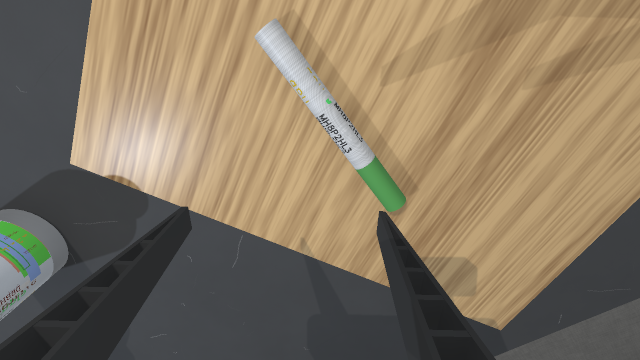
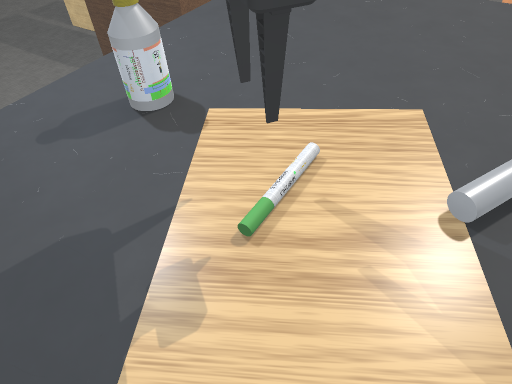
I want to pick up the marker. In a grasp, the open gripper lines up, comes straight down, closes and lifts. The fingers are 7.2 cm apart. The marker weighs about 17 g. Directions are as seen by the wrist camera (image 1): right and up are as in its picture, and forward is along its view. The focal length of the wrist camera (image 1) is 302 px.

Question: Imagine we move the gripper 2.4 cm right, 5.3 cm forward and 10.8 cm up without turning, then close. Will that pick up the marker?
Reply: No.

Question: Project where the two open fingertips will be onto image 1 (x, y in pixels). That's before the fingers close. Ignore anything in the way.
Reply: (274, 12) and (402, 15)

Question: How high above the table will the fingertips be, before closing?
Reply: 0.5 cm

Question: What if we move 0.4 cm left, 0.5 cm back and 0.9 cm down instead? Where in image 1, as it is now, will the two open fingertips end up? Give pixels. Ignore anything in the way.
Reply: (172, 244) and (367, 249)

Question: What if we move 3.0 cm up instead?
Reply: (190, 140) and (377, 144)

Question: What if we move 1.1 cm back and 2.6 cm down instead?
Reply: (175, 298) and (384, 303)

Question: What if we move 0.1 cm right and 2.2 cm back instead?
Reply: (162, 226) and (393, 231)

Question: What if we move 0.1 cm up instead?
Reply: (190, 213) and (377, 218)

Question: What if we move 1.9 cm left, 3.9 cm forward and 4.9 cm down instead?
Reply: (185, 302) and (326, 306)

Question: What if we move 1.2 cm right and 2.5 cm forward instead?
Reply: (238, 211) and (391, 214)

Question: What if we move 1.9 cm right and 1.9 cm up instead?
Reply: (238, 168) and (426, 172)
